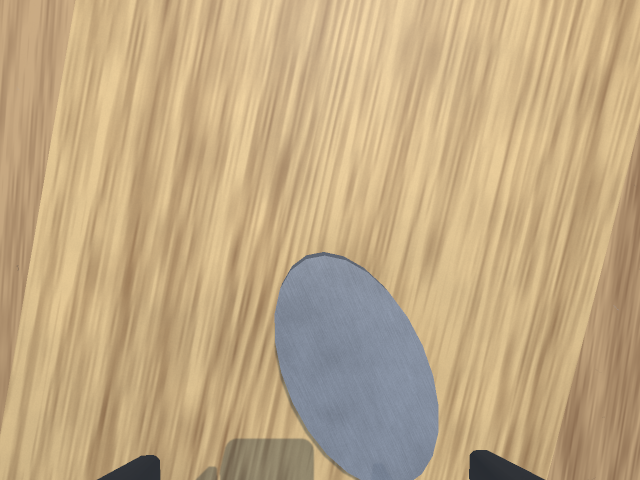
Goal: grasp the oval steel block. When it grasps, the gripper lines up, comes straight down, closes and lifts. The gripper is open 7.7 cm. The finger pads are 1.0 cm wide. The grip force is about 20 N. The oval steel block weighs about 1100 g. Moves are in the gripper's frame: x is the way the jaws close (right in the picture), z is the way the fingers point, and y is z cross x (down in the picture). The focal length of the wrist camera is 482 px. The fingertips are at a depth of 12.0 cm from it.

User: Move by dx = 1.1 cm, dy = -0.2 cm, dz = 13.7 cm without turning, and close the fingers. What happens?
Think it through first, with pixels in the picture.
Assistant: Open fingertips: (261, 325) and (406, 323)
Their height above the table: 1.1 cm
Way in: a finger hits the oval steel block at (409, 332).
Answer: A finger hits the oval steel block on the way in.

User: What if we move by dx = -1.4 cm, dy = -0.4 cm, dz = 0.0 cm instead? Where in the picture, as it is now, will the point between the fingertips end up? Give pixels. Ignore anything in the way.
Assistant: (258, 454)
